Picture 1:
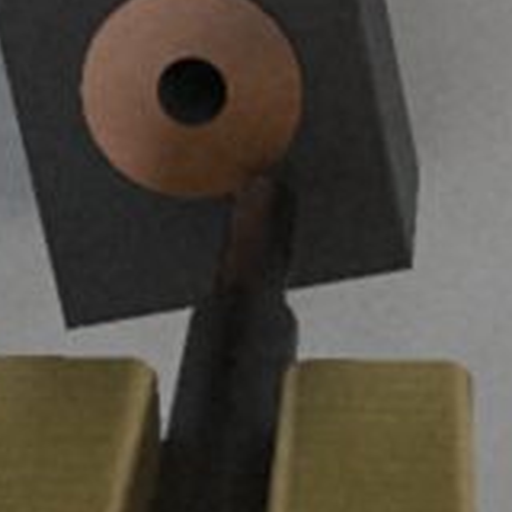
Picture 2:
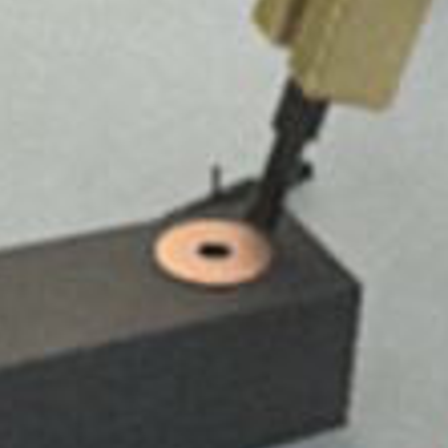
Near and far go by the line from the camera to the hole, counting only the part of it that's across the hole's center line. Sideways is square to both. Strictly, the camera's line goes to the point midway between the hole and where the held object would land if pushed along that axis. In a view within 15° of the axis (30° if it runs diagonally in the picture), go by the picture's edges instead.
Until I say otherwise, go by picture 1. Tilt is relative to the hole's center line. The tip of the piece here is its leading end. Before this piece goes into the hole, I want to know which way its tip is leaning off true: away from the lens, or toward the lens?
Toward the lens
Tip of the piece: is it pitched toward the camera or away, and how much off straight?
Toward, 13.8°
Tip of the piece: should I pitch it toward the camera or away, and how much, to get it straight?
Away, 13.8°
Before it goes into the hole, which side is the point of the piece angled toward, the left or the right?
It's angled toward the left.
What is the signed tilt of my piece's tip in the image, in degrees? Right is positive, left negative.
-7.3°
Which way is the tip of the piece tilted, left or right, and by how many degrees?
Left, 7.3 degrees
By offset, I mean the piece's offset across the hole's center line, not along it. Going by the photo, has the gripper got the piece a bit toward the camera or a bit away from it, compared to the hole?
A bit away from the camera, 5.9 mm.
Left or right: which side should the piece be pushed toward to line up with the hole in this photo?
left
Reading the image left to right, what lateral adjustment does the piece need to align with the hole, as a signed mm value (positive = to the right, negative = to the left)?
-9.4 mm
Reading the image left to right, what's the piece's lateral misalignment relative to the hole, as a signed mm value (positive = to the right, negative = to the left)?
+9.4 mm
